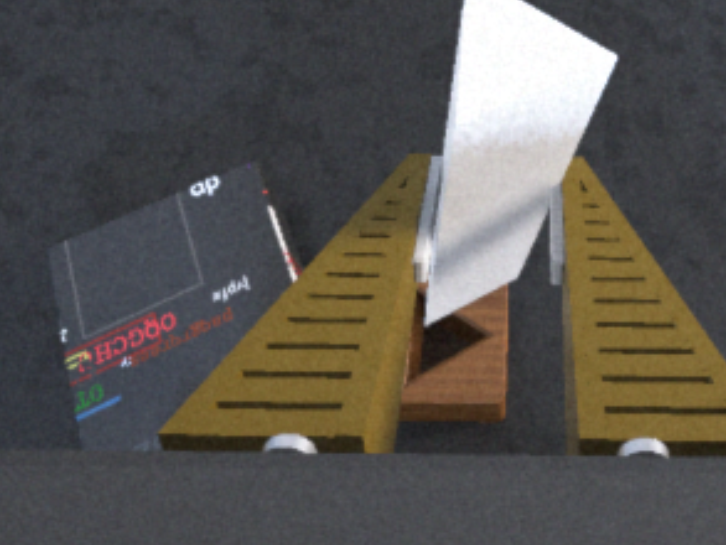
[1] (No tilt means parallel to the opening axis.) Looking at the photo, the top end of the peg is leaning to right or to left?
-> right
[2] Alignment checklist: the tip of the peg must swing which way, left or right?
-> right
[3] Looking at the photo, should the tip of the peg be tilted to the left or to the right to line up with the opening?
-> To the right.
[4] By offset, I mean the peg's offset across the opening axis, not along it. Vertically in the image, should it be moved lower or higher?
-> Lower
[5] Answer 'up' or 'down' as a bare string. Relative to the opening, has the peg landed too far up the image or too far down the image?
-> up
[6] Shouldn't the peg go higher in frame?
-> No
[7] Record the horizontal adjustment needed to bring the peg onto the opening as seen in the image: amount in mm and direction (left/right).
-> 8.0 mm left
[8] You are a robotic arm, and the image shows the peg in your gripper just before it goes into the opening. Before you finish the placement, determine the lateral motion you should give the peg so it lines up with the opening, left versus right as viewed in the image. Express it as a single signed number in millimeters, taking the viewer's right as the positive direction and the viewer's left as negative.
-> -8.0 mm
